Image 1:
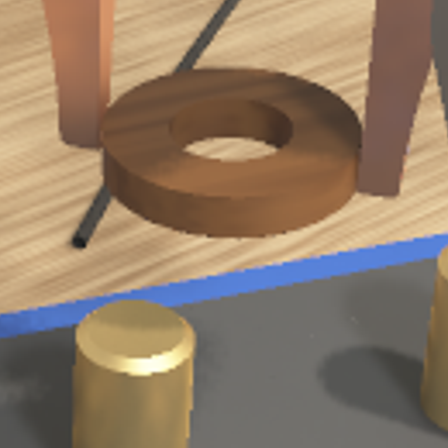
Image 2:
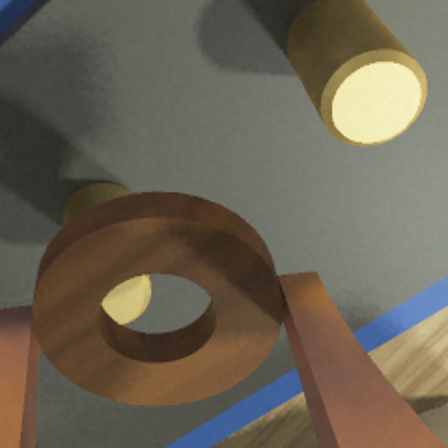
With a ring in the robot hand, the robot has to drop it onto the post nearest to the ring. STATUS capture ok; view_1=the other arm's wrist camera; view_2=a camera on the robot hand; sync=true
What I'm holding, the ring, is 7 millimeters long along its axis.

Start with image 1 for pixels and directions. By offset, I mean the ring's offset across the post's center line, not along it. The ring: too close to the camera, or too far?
Too far

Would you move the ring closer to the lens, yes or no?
Yes

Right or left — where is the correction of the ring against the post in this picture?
Left

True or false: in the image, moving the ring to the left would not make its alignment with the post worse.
True

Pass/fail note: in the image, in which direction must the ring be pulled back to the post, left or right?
Left

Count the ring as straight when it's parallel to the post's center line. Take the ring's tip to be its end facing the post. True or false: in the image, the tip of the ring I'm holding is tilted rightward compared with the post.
True
